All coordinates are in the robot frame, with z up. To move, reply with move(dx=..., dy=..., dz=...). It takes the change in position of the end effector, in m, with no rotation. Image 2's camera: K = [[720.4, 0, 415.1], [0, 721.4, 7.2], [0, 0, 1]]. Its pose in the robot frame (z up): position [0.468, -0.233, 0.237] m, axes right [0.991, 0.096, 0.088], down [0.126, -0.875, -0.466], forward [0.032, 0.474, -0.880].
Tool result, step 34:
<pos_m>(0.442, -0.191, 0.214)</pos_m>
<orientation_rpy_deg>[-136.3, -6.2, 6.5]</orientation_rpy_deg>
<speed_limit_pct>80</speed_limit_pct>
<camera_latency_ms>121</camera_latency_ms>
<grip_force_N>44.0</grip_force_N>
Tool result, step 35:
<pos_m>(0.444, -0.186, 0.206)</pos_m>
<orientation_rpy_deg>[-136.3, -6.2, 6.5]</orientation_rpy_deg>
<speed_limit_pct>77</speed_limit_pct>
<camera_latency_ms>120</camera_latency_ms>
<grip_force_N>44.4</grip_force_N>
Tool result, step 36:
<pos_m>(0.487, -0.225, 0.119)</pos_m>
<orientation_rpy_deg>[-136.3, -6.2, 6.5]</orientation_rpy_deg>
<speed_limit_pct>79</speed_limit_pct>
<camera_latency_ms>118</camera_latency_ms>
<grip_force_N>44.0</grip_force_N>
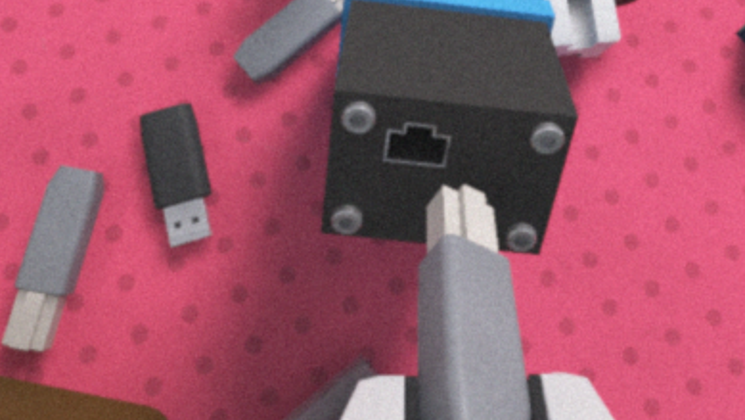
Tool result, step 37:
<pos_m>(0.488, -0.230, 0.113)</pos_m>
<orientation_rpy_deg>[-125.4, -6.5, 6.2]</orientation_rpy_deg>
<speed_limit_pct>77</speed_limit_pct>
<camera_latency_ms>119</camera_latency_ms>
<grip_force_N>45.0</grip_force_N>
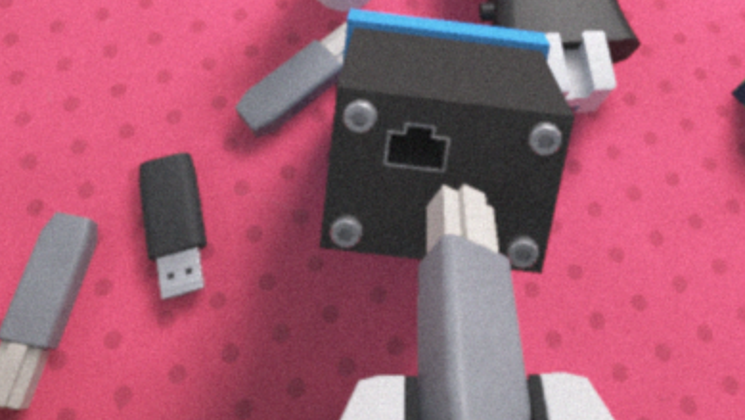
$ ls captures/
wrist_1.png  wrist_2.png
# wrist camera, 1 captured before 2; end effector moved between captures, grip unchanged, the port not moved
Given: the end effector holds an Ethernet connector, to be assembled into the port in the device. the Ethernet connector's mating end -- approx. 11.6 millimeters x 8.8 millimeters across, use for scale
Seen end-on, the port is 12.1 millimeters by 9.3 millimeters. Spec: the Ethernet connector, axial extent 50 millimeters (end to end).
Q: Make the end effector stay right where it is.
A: move(dx=0.000, dy=0.000, dz=0.000)
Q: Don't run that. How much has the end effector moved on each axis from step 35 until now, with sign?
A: (0.044, -0.044, -0.093)
